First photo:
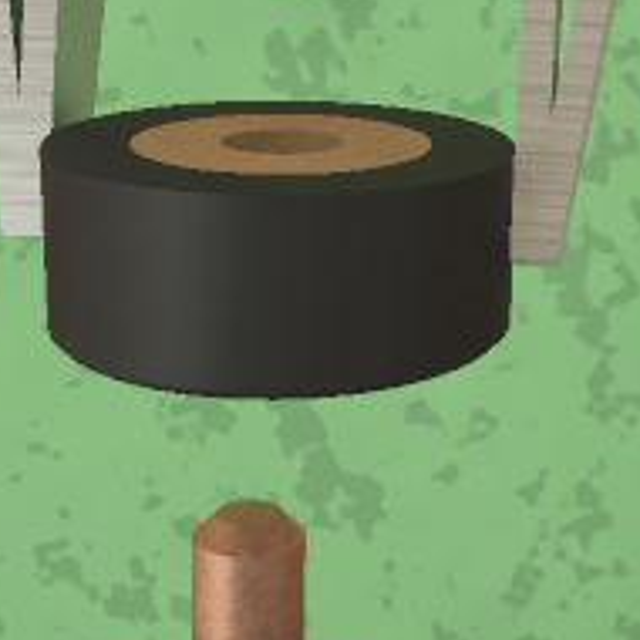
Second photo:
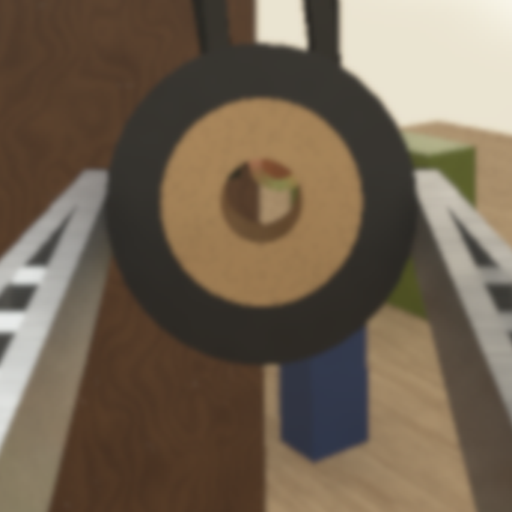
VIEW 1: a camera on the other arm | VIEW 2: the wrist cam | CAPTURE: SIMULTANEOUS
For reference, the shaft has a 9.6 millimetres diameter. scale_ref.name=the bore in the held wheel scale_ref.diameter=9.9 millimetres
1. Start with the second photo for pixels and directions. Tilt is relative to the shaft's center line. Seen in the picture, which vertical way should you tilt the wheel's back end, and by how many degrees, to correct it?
Down, 2°
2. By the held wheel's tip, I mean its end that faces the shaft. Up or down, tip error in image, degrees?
Down 2°
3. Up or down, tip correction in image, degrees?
Up 2°
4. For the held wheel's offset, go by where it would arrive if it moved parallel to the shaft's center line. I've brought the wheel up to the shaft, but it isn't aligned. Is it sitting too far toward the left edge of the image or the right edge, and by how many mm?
The left edge, 3 mm
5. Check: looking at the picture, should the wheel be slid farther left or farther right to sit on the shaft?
Farther right
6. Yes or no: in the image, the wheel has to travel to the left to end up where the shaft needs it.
No
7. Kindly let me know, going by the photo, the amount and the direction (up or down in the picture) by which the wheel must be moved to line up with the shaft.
Up, 1 mm
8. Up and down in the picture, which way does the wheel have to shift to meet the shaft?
Up
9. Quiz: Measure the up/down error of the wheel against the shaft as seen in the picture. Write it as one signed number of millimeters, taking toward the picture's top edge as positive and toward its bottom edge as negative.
-1 mm
